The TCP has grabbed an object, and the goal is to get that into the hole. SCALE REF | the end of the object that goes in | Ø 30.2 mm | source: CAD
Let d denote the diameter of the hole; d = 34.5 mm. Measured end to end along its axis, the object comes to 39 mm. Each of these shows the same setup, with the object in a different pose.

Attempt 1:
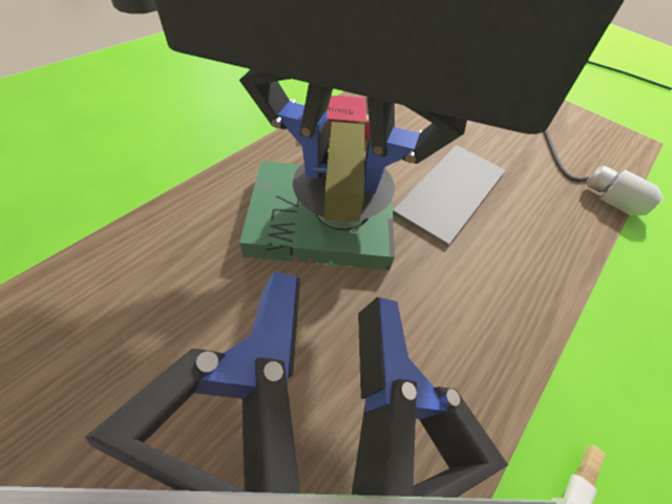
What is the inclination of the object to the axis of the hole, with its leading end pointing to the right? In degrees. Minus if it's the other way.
2.0

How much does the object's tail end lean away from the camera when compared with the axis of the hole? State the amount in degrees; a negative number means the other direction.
1.1

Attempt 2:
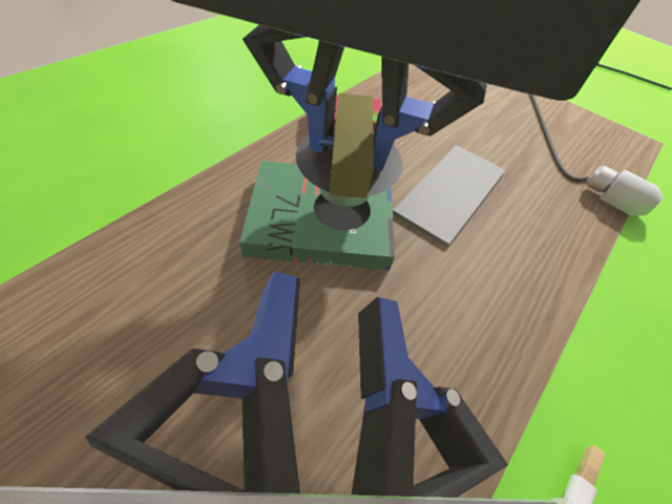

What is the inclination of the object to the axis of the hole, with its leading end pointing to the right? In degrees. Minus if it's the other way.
0.0

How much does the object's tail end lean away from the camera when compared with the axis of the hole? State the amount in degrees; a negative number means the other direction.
0.0

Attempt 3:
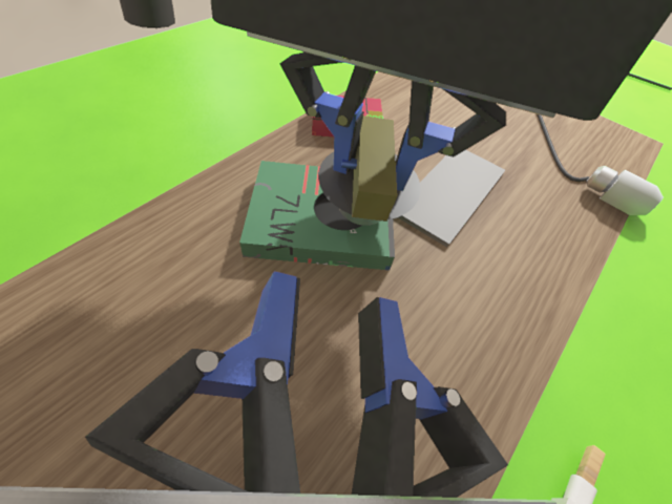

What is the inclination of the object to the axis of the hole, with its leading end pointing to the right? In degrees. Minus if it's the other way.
-2.4

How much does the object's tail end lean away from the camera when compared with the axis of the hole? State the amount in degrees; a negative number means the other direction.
-1.2

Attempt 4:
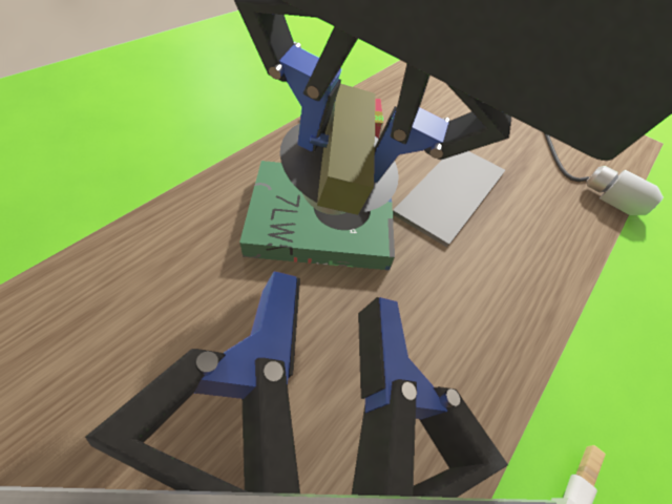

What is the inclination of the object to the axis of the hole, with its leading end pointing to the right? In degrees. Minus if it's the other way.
-11.1

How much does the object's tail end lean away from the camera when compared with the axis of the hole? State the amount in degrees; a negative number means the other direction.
-4.6

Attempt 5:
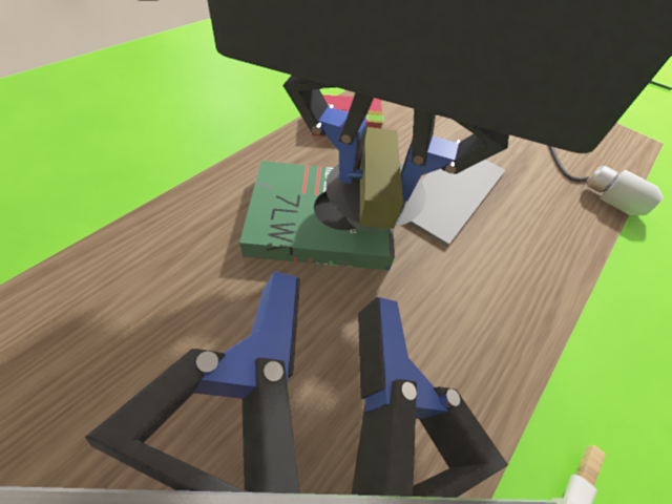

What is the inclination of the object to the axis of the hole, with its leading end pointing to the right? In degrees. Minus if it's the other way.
0.0

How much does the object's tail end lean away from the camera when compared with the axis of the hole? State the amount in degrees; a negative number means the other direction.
0.0

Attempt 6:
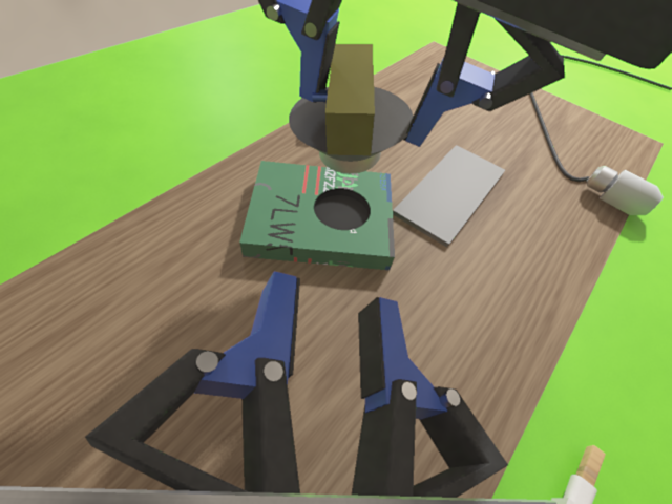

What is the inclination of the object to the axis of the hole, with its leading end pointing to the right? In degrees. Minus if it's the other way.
5.8

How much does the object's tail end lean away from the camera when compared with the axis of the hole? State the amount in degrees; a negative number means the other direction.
0.6

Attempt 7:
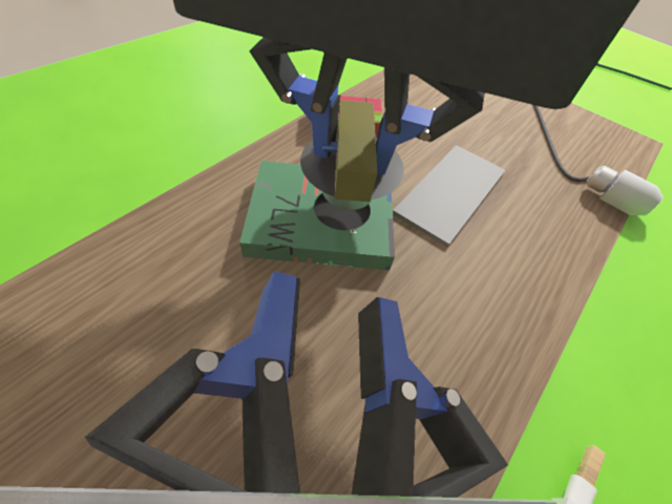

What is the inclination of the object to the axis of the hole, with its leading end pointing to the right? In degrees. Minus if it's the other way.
0.0

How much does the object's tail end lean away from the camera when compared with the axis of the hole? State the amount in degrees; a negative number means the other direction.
0.0

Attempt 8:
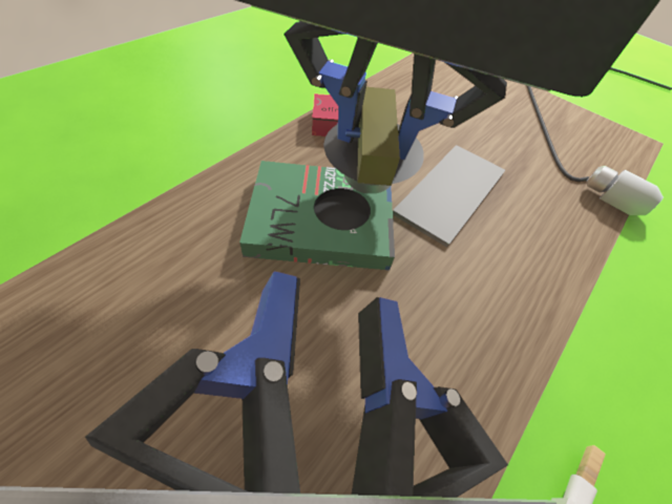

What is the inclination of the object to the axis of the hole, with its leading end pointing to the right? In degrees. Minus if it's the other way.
0.4

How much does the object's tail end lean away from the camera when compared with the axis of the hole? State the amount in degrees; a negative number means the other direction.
-2.0
